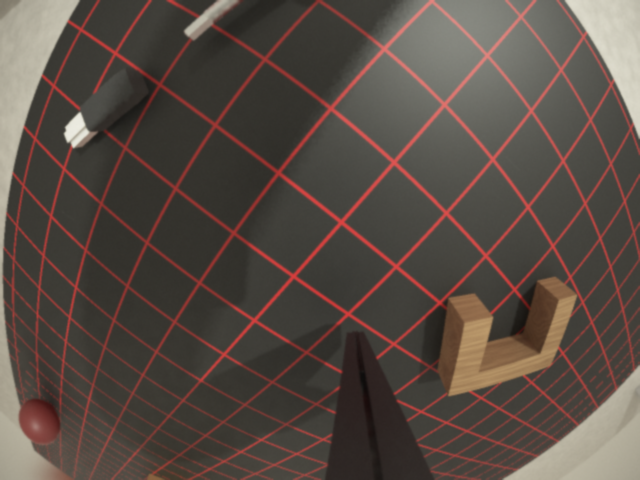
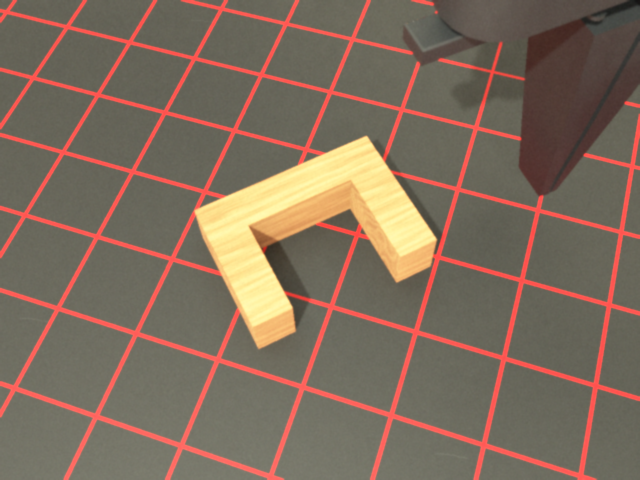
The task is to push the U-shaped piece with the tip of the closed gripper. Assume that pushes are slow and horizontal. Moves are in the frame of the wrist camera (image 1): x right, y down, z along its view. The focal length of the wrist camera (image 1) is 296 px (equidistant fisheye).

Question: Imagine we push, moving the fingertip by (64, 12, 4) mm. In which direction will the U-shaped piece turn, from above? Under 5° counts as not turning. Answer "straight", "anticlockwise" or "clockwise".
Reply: straight

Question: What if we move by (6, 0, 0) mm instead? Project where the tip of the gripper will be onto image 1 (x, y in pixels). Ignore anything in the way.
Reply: (367, 342)

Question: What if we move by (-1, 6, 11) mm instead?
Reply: (349, 346)
